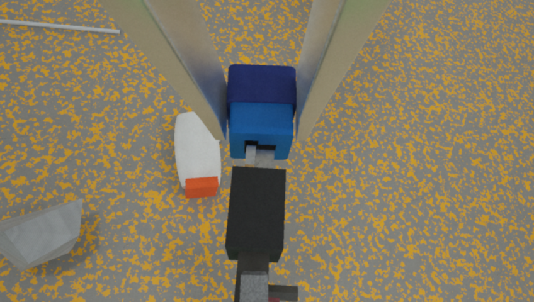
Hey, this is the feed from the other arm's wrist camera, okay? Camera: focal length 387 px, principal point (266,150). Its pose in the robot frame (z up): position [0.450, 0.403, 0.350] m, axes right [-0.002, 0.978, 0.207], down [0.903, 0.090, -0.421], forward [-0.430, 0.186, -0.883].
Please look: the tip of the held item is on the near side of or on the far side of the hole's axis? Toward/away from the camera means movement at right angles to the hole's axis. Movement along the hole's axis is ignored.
near side
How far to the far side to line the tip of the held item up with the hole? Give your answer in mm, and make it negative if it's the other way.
+3.1
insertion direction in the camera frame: [0.01, -0.91, 0.41]
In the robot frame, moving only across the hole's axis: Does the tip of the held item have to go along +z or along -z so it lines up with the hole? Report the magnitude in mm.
3.1 mm -z
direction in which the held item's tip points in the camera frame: [0.05, -0.91, 0.42]
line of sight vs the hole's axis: 65.5 deg
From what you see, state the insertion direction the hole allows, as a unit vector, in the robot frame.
[-1.00, 0.00, 0.03]
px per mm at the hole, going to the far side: 1.1
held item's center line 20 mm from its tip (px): (256,205)
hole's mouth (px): (260,147)
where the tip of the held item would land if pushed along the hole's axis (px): (260,143)
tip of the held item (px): (260,151)
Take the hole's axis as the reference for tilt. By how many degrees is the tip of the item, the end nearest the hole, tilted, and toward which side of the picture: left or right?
2.5° to the right
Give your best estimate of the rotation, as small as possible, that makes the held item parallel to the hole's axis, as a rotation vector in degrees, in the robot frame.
[0, 0, 3]
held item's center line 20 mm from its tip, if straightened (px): (259,206)
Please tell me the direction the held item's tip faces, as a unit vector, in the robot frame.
[-1.00, 0.05, 0.02]
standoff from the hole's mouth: 3.0 mm
